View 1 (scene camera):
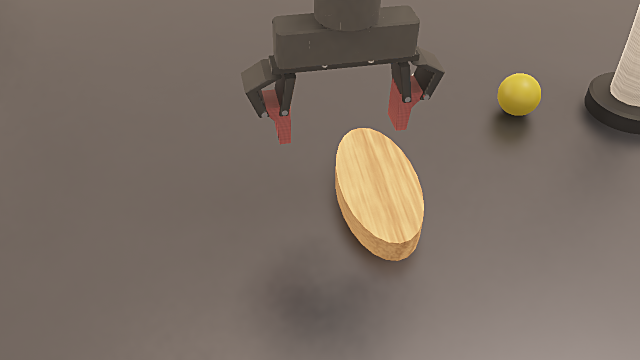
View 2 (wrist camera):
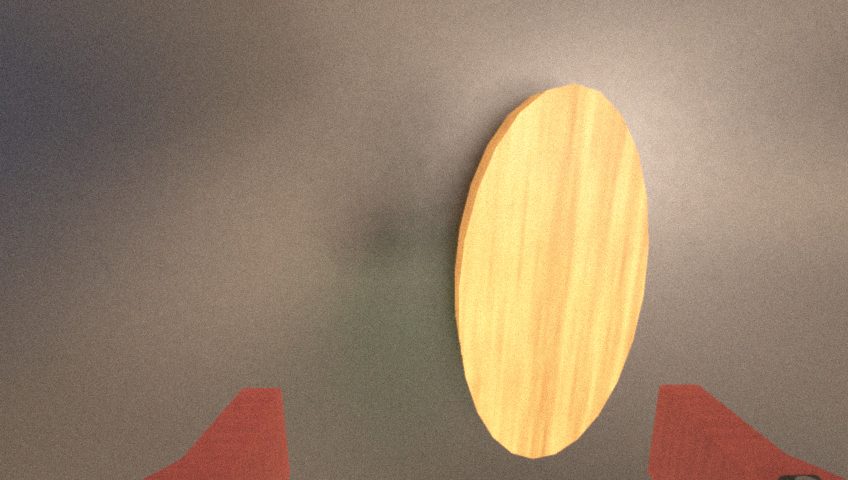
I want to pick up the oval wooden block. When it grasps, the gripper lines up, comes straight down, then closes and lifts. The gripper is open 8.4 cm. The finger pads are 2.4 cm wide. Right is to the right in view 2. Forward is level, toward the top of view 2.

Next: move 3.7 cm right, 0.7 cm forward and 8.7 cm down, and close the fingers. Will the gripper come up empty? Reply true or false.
false

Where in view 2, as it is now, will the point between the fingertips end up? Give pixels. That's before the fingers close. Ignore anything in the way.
(534, 277)

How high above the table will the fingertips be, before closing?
0.4 cm
